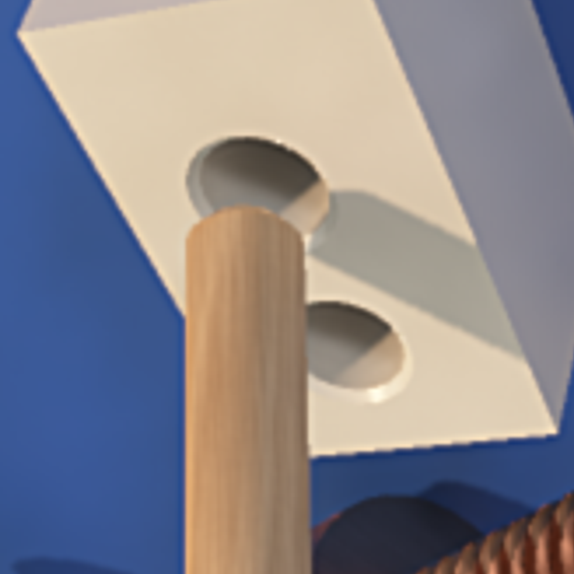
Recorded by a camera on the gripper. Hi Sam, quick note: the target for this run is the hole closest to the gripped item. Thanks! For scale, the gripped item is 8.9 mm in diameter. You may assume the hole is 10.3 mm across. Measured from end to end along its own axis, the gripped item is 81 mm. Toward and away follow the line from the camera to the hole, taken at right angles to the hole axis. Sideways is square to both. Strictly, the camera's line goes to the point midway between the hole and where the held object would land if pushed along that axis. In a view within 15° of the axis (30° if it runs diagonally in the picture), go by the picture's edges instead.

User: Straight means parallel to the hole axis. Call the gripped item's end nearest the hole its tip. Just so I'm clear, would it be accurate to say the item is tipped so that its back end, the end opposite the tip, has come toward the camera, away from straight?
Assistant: No

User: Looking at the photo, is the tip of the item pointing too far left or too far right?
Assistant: It's pointing too far left.

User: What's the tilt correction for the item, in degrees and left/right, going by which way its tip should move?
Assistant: 16° right

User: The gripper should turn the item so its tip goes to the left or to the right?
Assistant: So the tip goes to the right.
